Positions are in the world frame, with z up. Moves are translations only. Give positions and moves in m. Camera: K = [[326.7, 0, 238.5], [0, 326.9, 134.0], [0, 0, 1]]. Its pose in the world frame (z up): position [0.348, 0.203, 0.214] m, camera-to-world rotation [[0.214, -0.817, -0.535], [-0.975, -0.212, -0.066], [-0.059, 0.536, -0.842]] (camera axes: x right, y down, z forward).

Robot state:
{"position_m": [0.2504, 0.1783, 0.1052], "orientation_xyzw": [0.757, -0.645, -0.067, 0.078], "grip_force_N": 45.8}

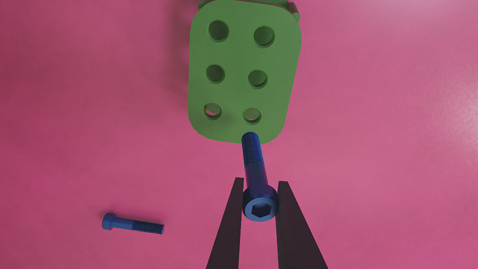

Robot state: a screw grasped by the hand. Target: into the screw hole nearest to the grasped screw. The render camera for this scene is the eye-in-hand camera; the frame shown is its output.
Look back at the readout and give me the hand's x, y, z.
[0.2504, 0.1783, 0.1052]
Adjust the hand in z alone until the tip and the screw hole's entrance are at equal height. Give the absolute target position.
[0.2504, 0.1783, 0.0798]
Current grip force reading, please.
45.8 N
